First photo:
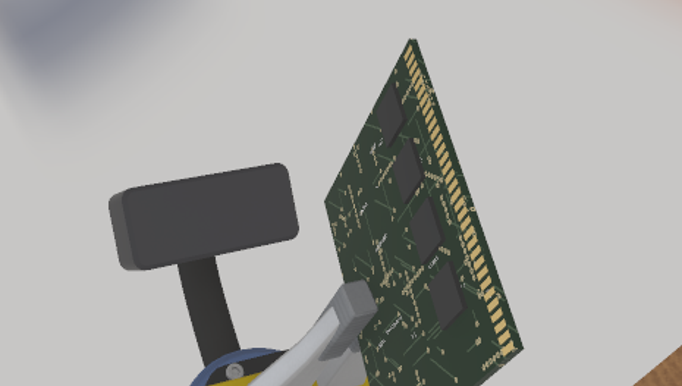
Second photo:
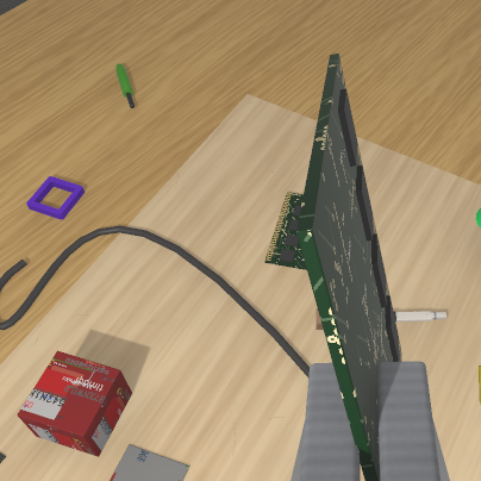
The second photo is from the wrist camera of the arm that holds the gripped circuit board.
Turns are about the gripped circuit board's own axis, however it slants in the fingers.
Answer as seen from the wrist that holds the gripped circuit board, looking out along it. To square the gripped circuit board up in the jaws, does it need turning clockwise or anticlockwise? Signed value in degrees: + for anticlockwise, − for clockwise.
-10
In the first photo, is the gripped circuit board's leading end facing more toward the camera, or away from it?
Toward
